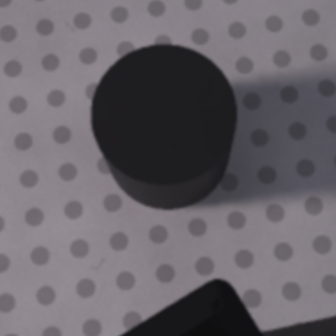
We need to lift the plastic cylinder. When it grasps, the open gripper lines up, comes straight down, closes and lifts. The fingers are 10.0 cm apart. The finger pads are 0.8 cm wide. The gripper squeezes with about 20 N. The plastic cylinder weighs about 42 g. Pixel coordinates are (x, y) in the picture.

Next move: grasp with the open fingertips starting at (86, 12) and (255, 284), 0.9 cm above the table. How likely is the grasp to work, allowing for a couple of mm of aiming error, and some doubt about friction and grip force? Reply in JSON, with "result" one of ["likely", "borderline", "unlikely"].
{"result": "likely"}
